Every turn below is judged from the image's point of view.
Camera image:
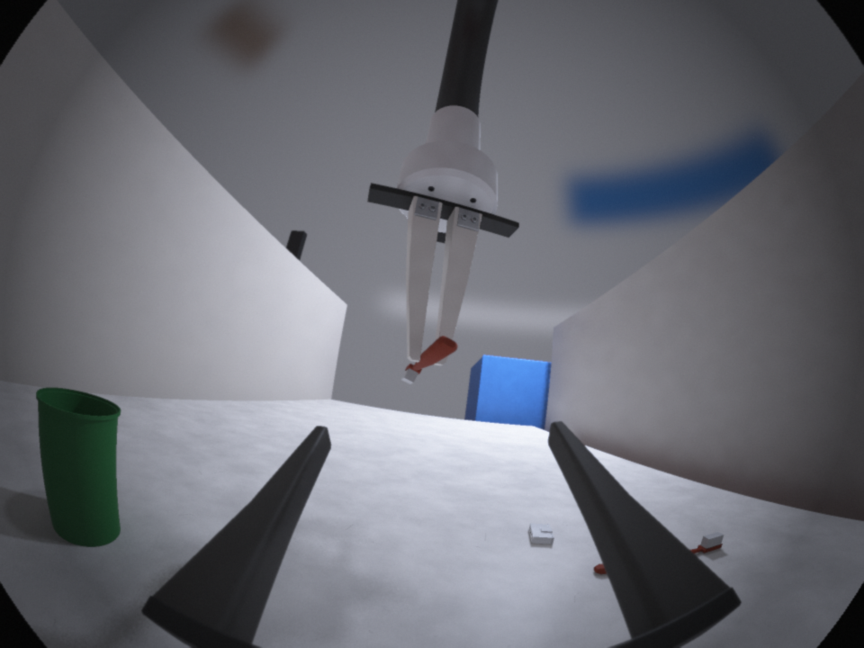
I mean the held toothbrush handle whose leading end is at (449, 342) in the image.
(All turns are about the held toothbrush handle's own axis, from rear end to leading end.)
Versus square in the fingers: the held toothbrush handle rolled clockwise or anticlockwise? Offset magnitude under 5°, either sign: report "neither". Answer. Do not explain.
clockwise
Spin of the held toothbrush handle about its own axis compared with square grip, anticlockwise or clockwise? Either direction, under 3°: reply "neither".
clockwise
